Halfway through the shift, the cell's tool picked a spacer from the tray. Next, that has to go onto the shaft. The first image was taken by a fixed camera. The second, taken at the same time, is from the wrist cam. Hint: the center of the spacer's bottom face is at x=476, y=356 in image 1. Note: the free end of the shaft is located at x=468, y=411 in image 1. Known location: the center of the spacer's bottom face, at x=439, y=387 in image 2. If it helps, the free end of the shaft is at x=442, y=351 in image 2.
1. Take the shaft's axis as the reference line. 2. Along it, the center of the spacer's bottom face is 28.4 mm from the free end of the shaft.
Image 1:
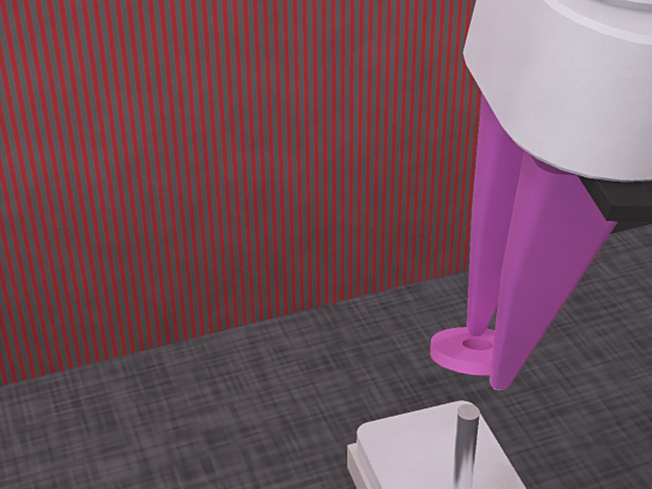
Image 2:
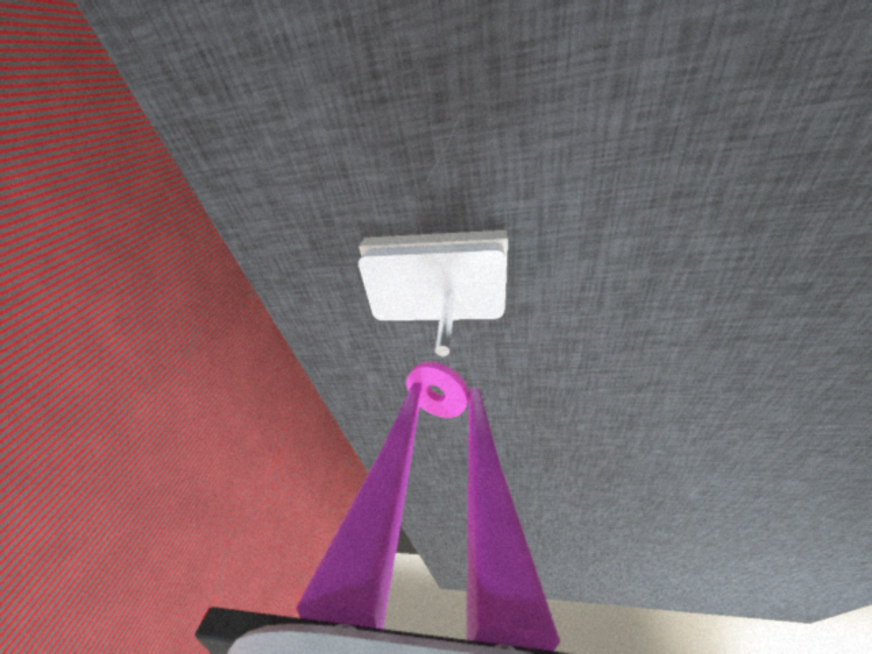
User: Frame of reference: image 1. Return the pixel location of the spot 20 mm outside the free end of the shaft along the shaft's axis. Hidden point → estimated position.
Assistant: x=472, y=372

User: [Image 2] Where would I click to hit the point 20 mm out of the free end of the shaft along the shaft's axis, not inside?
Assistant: x=439, y=376

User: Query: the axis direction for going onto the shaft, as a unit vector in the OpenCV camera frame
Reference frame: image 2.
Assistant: [0.11, -0.65, 0.76]

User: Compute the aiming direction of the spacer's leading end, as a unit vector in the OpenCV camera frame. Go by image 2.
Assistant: [0.40, -0.51, 0.76]

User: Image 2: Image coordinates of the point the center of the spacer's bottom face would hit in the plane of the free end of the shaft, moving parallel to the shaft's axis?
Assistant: x=443, y=350

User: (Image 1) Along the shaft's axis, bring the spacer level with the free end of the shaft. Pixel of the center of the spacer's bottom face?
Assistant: x=471, y=413

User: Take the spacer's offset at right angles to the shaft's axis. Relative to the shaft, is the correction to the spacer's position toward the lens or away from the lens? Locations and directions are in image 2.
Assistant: Away from the lens

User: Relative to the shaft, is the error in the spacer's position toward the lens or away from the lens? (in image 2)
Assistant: Toward the lens

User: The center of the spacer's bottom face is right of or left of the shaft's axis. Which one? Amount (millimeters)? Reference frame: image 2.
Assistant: Right, 1 mm

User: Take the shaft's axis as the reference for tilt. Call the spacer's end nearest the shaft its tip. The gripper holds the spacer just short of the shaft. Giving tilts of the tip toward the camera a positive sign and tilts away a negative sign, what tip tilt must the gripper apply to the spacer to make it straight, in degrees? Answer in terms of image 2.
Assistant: +5°

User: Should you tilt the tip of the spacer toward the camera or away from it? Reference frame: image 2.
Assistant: toward

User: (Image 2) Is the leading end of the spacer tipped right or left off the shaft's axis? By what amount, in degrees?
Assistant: Right, 18 degrees

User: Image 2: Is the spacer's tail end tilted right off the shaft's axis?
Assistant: No

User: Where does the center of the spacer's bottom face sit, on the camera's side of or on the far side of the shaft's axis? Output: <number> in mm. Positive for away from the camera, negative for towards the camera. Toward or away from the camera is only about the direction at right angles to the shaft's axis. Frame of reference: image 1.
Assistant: 0
